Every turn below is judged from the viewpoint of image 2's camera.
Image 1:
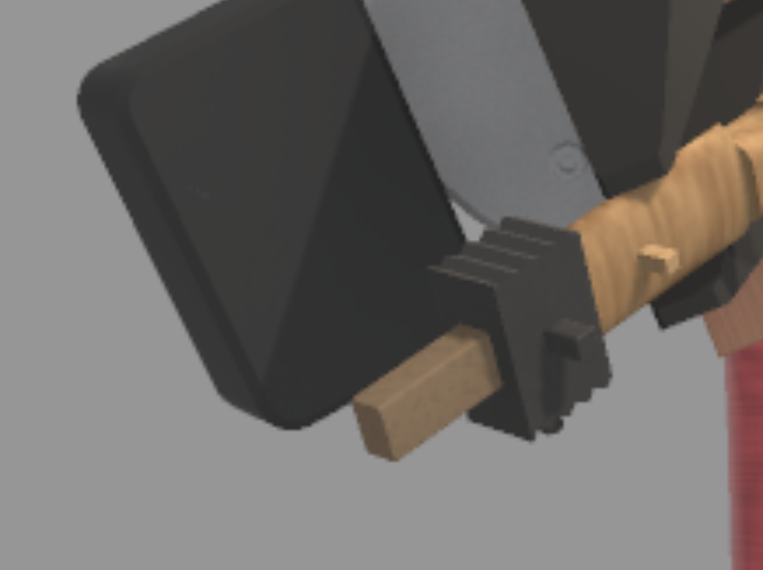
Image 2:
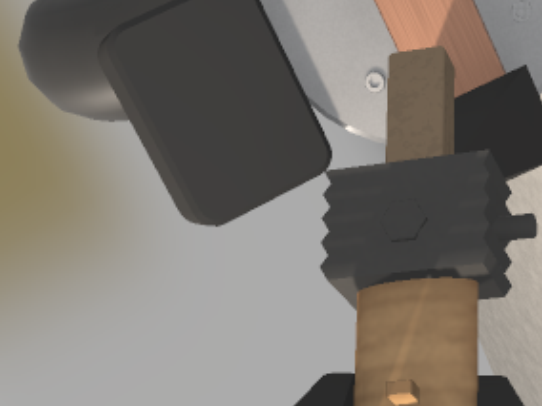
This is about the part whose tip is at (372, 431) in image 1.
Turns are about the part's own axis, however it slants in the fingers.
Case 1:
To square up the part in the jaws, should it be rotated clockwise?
yes

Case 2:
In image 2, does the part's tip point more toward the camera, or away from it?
away
